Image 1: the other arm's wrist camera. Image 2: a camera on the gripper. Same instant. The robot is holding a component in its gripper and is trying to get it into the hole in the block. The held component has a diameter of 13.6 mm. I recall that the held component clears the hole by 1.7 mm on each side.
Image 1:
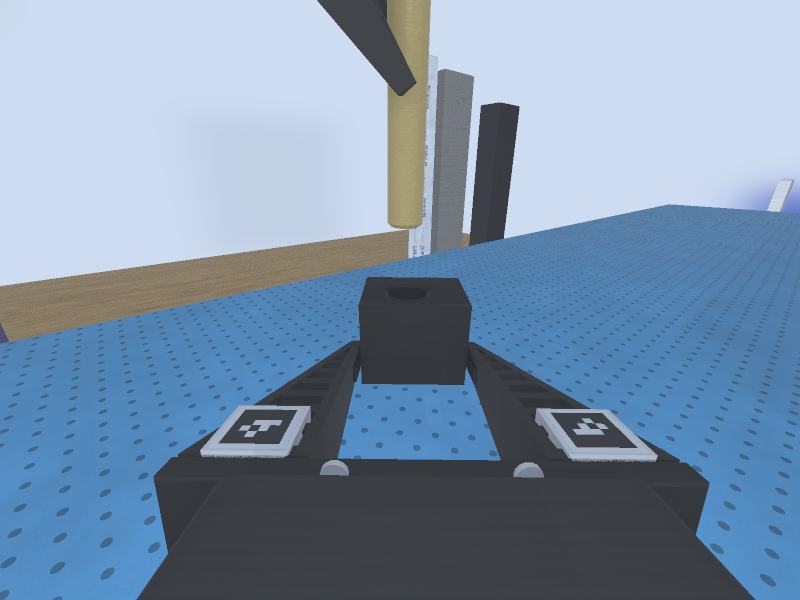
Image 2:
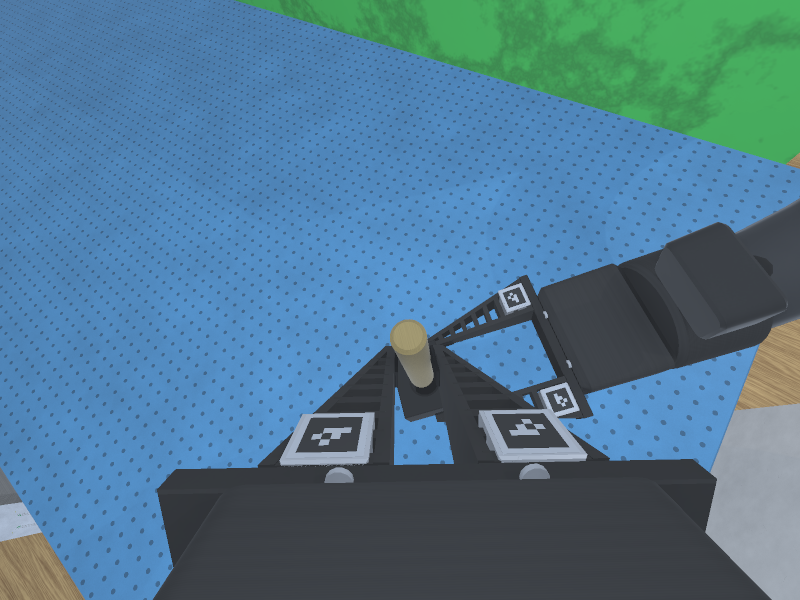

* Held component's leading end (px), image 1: [405, 226]
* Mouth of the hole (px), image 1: [407, 290]
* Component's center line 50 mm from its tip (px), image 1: [407, 74]
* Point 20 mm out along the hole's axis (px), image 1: [408, 243]
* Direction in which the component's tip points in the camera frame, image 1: [-0.01, 0.92, 0.39]
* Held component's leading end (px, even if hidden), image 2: [421, 375]
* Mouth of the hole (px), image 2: [424, 380]
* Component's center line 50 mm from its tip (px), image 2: [414, 354]
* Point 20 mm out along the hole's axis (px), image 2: [422, 375]
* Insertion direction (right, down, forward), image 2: [0.13, 0.39, 0.91]
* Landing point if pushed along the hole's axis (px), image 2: [424, 383]
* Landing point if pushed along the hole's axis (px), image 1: [404, 290]

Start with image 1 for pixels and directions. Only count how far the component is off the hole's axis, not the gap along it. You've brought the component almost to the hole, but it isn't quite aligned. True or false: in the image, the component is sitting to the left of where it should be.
True

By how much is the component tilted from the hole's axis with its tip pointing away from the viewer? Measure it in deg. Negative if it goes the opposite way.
0

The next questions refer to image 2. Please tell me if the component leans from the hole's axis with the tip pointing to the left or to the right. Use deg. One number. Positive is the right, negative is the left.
0

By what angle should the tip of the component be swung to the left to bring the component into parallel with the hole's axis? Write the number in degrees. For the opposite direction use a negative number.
0
